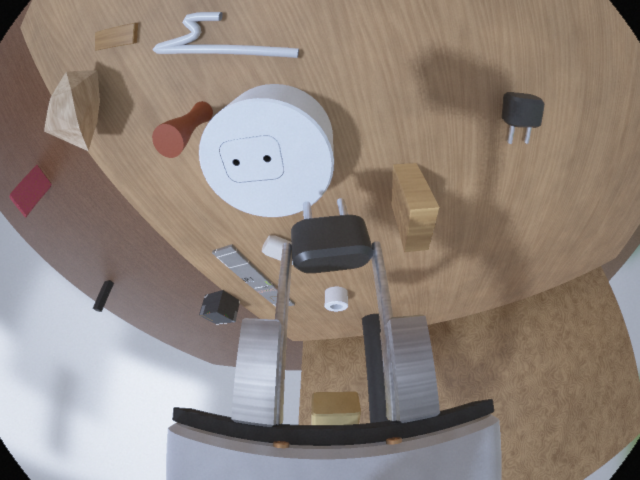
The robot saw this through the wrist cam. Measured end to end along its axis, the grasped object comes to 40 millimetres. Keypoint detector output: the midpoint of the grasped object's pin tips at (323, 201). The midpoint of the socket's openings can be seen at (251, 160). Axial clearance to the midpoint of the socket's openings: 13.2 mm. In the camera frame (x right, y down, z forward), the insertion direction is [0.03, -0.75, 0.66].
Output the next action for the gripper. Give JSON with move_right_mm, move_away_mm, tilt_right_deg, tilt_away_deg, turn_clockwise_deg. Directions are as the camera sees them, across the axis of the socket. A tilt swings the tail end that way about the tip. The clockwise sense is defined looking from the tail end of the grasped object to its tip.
{"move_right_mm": -45.1, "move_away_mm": -7.0, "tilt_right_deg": -9, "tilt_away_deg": -3, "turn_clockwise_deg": -3}

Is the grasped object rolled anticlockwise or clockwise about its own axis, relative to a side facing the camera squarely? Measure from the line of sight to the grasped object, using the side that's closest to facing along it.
Clockwise
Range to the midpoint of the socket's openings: 13.7 cm
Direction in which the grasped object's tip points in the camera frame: [-0.11, -0.80, 0.58]
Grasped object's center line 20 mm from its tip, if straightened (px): (322, 227)
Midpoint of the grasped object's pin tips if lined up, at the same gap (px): (244, 173)
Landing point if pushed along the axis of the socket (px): (324, 187)
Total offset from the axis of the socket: 46 mm
